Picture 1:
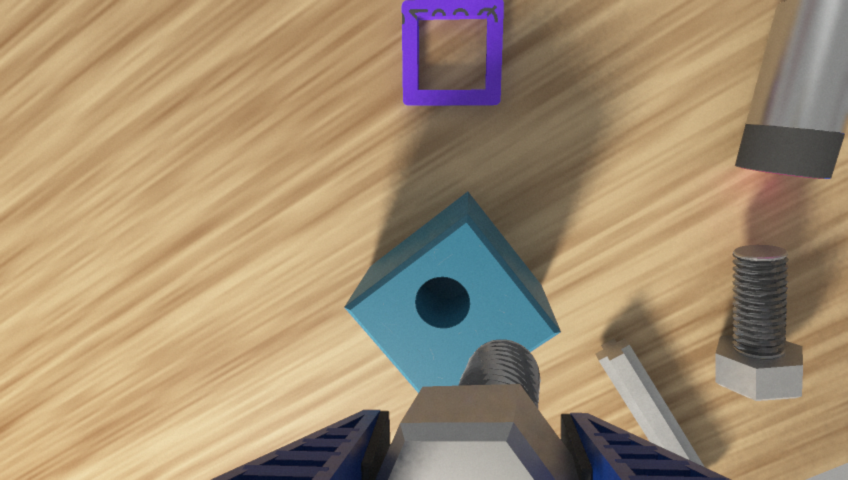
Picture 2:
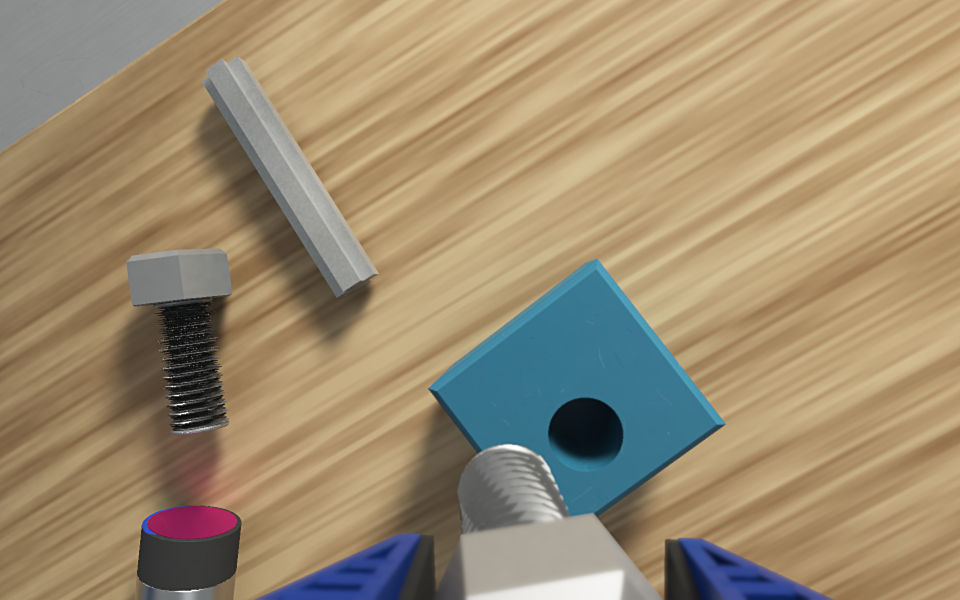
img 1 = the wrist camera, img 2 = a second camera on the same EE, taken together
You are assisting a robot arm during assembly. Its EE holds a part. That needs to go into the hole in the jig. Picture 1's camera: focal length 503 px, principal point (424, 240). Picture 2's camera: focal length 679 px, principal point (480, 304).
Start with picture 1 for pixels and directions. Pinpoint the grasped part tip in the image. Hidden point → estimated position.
(503, 372)
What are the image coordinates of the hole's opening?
(442, 302)
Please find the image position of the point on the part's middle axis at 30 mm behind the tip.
(485, 443)
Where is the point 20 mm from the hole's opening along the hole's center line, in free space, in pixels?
(438, 331)
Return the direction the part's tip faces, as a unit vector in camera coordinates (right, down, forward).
[0.25, -0.13, 0.96]
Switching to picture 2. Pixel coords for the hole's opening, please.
(585, 434)
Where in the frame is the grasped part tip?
(505, 488)
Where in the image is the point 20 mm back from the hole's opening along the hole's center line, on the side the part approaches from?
(592, 458)
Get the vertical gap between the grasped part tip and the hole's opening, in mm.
40 mm
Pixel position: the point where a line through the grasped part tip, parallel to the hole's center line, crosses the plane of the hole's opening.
(515, 432)
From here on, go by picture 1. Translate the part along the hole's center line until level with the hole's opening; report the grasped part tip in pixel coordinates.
(494, 304)
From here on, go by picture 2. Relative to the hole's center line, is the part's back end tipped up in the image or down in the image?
down
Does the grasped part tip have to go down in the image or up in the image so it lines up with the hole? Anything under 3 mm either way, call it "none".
none
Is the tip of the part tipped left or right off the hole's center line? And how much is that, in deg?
left, 9.3 degrees
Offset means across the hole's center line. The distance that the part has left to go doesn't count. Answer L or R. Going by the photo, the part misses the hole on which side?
L
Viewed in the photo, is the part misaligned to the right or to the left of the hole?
Left
